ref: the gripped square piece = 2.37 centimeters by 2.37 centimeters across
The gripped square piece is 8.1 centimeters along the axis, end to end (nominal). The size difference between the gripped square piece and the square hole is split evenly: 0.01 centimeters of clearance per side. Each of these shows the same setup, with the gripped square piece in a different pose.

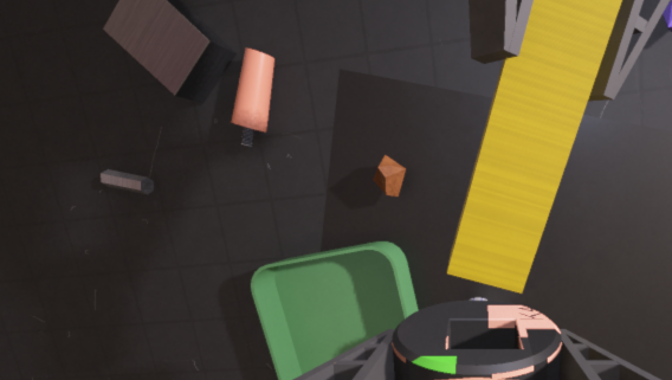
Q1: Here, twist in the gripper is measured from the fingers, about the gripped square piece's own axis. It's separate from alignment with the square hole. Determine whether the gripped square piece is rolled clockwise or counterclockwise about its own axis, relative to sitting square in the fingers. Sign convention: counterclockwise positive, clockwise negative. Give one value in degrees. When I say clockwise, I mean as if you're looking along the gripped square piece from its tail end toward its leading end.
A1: -27

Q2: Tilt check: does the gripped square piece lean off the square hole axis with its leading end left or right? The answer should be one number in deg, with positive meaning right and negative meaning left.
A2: -16

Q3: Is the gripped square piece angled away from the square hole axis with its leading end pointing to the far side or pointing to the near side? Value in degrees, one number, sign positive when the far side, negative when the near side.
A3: 1

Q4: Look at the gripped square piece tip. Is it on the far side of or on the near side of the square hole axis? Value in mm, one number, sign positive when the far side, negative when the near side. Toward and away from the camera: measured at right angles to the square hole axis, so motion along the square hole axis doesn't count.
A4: 1.9

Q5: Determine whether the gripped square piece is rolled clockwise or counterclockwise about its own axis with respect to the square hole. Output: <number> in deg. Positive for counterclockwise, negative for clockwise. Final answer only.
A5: 1
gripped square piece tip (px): [483, 271]
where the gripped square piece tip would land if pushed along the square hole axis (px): [483, 330]

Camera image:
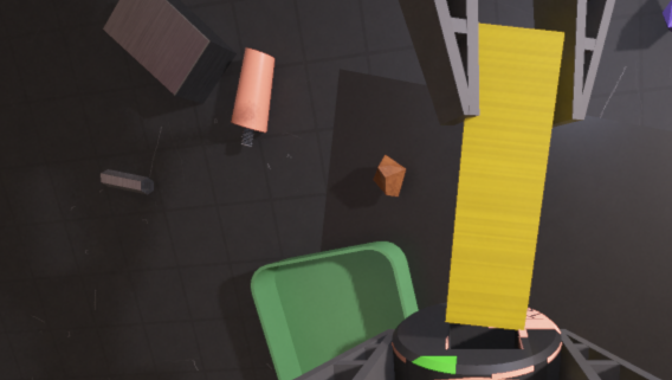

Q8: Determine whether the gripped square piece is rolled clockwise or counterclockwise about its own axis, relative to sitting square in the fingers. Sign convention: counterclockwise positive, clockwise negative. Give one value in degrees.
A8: -28

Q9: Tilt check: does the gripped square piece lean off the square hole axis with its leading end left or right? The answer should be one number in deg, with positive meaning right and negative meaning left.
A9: -6

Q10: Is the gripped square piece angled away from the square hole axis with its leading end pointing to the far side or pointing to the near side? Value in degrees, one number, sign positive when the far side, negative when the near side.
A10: -6

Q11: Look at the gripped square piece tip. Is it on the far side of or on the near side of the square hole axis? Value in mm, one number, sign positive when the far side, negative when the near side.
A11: -3.8

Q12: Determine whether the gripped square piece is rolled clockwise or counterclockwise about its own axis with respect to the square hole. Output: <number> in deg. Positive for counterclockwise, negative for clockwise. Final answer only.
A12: -2
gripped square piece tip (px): [485, 315]
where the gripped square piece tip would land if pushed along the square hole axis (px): [484, 337]

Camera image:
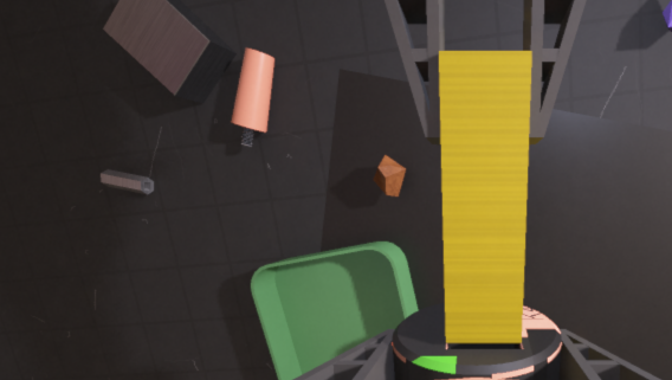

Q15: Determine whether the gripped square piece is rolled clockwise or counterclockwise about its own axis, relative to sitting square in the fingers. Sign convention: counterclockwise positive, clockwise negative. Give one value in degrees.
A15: 0

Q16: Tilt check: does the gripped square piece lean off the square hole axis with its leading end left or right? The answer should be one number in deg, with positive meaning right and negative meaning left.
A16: 0

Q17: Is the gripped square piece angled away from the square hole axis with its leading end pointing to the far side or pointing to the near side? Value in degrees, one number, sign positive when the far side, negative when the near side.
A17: 0

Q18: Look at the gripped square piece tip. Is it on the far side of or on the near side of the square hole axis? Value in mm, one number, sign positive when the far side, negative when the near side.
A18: 0.0

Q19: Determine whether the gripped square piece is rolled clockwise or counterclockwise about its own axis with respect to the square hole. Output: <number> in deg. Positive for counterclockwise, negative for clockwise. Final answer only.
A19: 0
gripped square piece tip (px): [483, 327]
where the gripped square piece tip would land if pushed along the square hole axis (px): [483, 332]

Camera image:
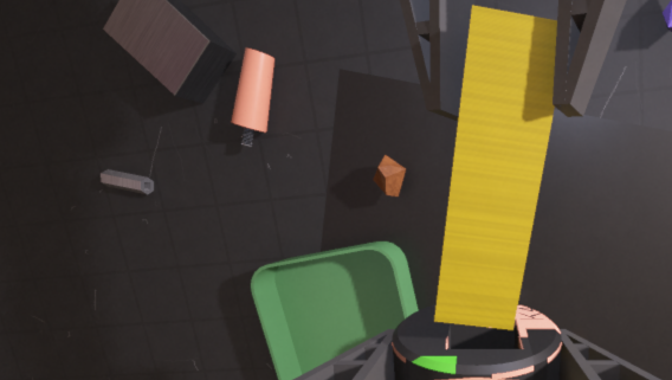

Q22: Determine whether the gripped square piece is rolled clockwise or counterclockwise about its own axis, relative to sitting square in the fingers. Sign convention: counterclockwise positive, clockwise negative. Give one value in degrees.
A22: 27

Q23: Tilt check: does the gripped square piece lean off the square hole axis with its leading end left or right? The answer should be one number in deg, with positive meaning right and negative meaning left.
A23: -8

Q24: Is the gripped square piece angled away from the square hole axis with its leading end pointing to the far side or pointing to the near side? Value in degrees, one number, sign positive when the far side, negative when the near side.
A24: 1

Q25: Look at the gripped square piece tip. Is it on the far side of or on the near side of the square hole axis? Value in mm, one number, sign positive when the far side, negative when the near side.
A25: -4.1

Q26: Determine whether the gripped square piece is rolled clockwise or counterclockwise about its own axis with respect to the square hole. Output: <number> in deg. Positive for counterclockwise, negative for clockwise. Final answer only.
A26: 3
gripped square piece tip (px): [472, 310]
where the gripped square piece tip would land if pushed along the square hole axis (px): [472, 337]

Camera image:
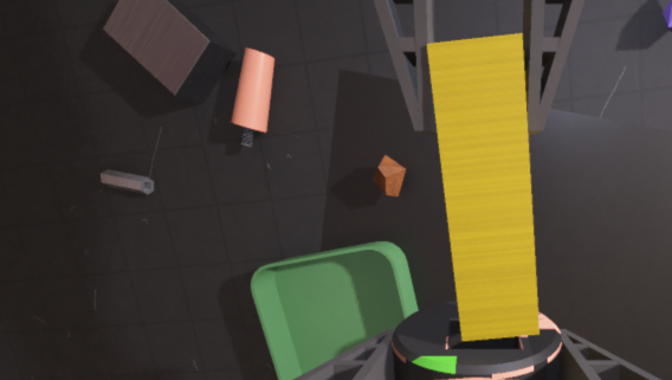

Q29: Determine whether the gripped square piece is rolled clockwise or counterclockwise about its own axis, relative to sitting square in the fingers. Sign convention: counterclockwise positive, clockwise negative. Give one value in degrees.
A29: 0

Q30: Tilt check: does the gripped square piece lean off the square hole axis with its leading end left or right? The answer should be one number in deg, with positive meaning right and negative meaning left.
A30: 6

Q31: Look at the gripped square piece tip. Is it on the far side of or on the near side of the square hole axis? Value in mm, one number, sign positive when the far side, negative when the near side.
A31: -2.1

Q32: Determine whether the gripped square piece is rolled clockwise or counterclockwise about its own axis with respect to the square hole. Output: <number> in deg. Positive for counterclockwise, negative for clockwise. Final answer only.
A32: 0
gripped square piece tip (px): [498, 322]
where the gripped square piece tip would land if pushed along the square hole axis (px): [498, 335]

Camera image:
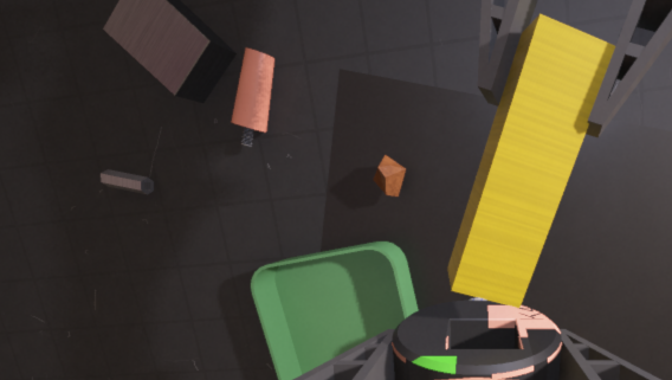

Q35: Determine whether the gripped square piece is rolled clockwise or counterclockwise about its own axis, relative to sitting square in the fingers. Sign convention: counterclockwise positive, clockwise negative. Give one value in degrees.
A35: 22

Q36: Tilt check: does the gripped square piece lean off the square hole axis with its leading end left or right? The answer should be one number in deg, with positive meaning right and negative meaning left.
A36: -18

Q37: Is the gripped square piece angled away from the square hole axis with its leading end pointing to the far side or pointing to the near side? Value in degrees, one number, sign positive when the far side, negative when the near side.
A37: 0

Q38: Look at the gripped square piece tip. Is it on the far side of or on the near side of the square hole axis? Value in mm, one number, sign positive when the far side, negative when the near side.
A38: 9.4

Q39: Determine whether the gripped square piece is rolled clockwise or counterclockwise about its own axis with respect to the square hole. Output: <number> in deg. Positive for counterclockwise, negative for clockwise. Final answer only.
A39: 7
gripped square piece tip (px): [481, 287]
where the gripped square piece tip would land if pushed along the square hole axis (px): [481, 321]

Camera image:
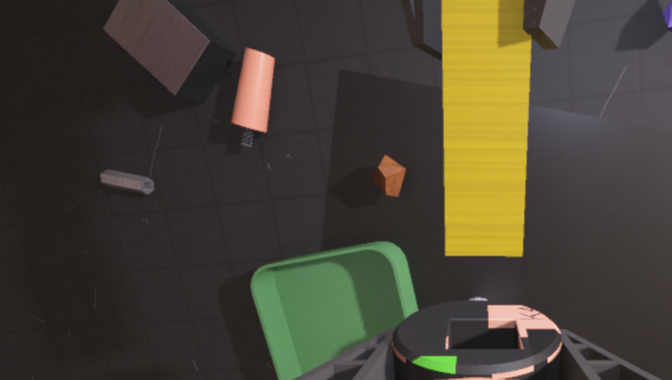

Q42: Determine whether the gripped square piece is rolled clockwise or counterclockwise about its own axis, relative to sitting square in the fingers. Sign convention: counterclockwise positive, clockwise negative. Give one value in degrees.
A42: 27

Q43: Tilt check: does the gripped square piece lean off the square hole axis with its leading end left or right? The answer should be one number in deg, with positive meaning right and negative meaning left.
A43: 0

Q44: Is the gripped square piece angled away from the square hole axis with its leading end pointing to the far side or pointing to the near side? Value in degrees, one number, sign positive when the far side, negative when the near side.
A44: -1

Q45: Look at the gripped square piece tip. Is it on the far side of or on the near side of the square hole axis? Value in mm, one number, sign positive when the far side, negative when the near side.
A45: 6.3

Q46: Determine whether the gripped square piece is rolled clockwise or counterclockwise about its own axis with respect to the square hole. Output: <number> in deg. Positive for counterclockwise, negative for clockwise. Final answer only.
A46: 0
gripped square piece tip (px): [483, 247]
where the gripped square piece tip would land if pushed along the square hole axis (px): [483, 324]

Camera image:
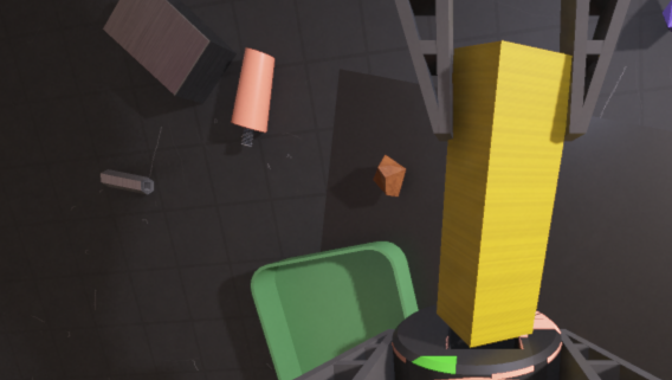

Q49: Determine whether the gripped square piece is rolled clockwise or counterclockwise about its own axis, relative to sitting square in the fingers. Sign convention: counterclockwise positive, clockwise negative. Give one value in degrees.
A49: 31

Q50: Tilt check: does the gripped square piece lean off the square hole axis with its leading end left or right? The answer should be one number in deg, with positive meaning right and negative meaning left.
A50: -5

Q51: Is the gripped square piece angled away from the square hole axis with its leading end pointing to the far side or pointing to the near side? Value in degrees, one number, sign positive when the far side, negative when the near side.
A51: 4

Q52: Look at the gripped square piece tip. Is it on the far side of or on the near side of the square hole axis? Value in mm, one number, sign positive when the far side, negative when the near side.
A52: 0.0

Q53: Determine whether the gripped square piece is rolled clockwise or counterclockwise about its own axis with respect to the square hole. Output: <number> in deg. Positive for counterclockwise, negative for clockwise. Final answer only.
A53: 31
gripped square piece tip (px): [483, 323]
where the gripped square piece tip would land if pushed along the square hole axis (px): [483, 332]
